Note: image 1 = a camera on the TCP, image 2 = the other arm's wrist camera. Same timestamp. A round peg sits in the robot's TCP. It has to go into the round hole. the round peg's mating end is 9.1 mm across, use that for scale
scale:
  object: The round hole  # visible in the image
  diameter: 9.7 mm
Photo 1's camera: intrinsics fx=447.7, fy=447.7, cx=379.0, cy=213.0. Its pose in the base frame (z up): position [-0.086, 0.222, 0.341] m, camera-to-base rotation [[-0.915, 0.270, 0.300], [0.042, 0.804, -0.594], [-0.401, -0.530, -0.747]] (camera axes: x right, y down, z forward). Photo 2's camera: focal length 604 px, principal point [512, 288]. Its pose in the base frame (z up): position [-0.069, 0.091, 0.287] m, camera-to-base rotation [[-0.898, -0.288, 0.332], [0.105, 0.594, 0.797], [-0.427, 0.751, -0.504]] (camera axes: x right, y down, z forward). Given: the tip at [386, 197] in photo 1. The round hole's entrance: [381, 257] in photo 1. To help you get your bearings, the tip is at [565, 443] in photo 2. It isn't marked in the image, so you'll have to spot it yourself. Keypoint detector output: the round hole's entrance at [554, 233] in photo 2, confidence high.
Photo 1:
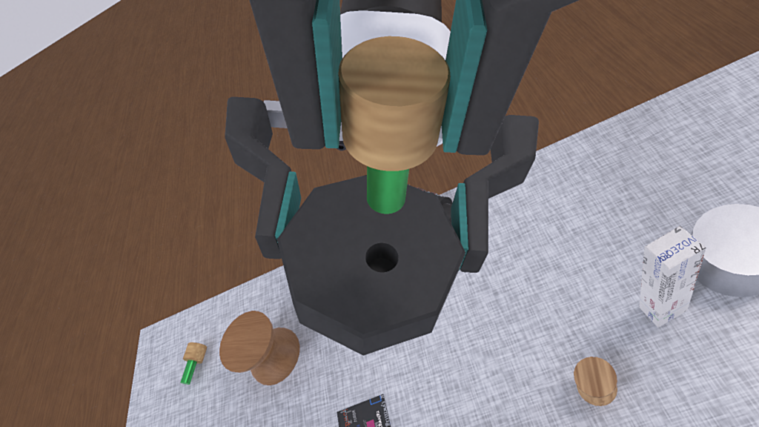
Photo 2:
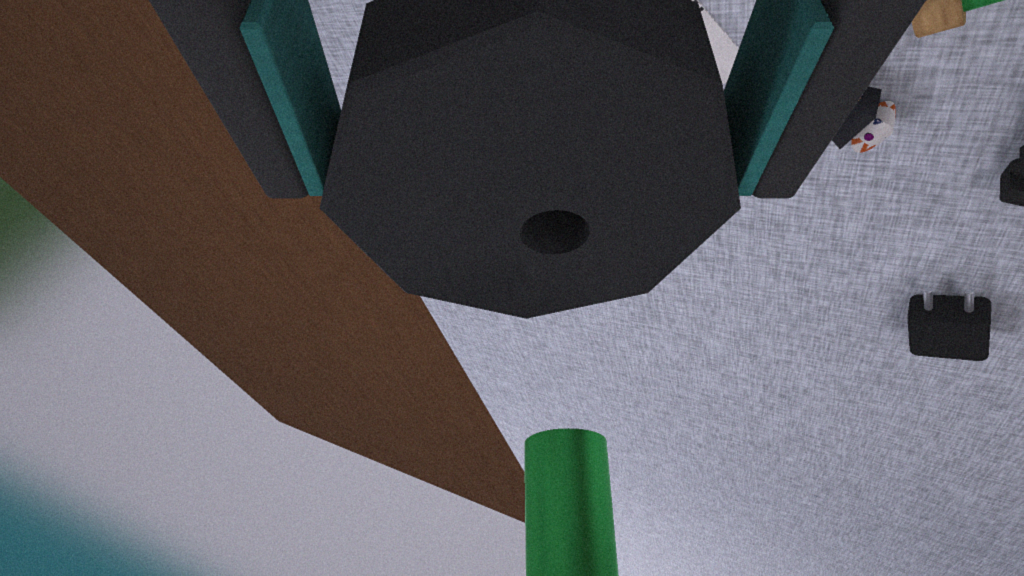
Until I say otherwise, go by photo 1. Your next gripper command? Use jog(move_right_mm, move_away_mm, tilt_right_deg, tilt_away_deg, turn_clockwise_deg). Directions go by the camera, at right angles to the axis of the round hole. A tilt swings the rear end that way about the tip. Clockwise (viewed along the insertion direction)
jog(0.0, 0.0, 0, 0, 0)
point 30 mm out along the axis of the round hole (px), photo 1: [386, 197]
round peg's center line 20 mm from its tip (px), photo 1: [389, 139]
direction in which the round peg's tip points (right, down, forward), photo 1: [-0.03, 0.55, 0.83]
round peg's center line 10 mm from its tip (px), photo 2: [570, 538]
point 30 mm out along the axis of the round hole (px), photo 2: [565, 443]
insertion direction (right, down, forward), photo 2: [0.00, -0.83, 0.56]
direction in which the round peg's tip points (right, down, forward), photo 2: [0.00, -0.83, 0.56]
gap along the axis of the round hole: 29.9 mm
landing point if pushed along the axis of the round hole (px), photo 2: [554, 233]
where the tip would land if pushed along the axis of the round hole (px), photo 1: [381, 257]

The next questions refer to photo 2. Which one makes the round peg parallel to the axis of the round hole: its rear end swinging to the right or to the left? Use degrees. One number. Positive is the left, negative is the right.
0
